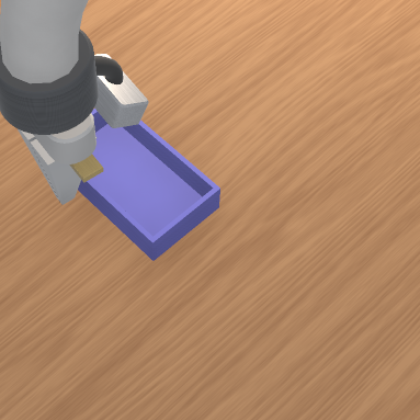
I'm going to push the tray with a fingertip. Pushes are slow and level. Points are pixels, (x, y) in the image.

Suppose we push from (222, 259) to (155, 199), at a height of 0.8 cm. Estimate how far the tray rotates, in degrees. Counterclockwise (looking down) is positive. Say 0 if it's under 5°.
0
